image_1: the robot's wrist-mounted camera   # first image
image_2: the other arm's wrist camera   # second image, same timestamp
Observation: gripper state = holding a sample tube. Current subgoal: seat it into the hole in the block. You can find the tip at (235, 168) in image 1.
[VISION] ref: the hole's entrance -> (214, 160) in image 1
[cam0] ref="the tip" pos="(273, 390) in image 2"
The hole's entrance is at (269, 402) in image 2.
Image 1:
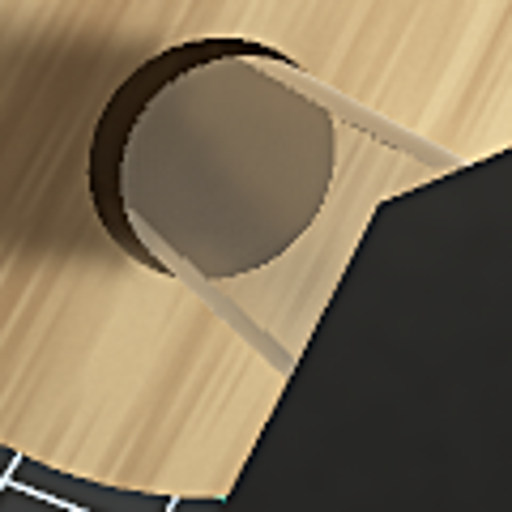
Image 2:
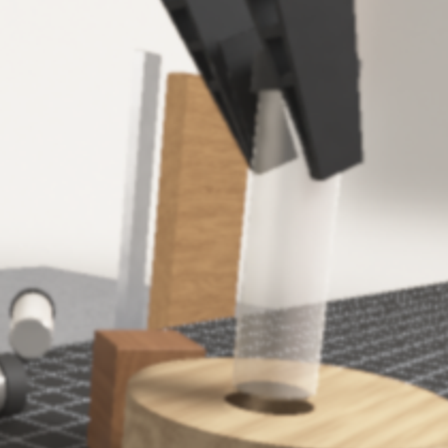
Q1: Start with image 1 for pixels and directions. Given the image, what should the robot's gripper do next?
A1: Move the sample tube 0.001 m left. Then slide it straight in.
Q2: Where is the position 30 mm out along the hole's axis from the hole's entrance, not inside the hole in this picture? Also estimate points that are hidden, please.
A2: (338, 251)
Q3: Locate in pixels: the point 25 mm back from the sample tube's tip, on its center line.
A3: (340, 244)
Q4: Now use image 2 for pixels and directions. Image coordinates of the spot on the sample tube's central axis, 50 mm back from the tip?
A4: (292, 209)
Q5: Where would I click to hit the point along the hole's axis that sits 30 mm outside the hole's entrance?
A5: (280, 296)
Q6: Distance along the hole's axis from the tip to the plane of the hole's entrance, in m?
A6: 0.004 m
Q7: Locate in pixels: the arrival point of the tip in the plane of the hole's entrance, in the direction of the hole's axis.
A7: (272, 402)
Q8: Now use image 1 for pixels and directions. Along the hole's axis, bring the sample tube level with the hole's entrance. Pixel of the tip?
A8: (222, 159)
